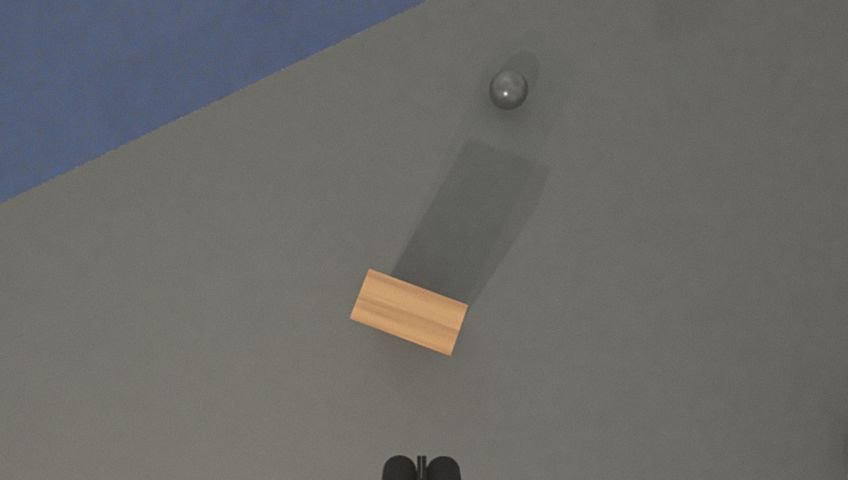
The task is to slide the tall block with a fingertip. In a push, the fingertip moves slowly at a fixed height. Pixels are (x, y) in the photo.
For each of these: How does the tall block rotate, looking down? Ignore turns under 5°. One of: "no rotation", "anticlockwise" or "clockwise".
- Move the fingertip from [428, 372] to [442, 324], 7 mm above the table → anticlockwise
